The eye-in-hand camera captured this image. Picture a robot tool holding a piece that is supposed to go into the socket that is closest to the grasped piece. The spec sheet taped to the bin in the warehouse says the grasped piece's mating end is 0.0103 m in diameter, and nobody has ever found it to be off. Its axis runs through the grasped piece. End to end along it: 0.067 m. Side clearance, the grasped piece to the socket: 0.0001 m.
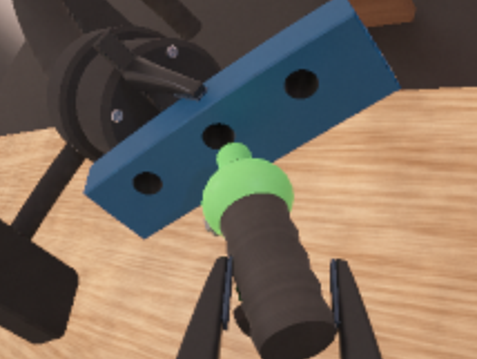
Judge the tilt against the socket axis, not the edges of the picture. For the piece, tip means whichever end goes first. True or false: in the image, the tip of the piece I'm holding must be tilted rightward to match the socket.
True

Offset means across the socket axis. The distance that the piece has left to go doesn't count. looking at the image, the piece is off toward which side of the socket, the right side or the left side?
the right side

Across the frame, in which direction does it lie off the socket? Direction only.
right
